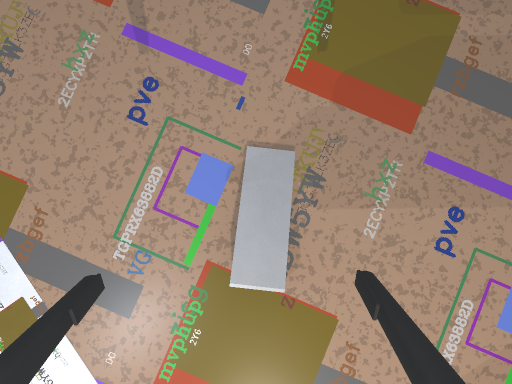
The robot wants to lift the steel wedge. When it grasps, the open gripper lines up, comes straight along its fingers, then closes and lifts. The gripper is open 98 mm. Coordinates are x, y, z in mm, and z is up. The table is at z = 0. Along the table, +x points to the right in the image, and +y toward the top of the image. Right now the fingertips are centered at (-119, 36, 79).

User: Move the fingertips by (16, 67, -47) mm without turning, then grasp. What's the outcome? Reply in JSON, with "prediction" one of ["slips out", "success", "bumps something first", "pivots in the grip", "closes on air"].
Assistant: {"prediction": "closes on air"}

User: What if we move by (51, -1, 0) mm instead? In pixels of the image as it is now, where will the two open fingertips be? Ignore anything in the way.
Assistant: (236, 282) and (486, 279)

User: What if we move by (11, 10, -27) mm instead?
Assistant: (159, 242) and (355, 240)

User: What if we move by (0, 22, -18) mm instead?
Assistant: (127, 219) and (339, 216)

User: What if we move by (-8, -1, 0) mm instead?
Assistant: (82, 283) and (334, 279)
